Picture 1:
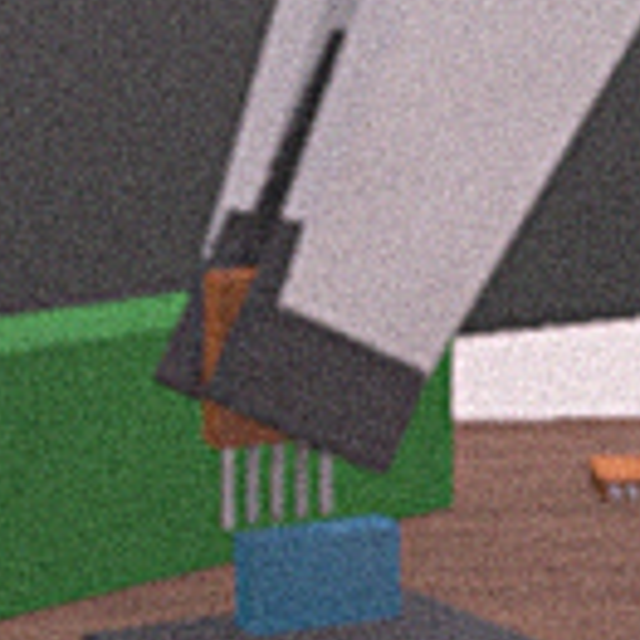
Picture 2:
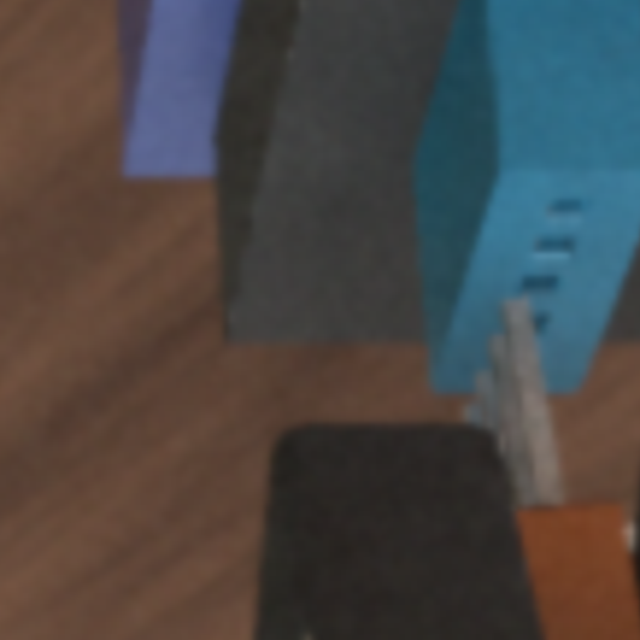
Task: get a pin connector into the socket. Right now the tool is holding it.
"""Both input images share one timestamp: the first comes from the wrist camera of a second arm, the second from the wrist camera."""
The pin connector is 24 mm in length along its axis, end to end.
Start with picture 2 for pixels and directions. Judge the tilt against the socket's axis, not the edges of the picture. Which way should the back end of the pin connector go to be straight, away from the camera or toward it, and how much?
Toward the camera, 2 degrees.
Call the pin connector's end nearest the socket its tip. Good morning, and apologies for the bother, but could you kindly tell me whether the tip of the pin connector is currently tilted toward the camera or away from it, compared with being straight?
Toward
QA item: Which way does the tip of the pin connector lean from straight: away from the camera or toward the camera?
The tip leans 2° toward the camera.
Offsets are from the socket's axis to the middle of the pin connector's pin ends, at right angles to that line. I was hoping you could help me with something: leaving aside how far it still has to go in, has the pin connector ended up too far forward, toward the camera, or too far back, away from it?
back
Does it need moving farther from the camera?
No.
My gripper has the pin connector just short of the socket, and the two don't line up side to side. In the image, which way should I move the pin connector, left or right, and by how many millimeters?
Right, 1.9 mm
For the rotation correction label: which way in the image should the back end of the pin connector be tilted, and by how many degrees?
Left, 4°
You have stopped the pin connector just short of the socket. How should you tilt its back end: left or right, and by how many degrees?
Left, 4°
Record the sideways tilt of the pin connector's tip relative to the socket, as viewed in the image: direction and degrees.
Left, 4°
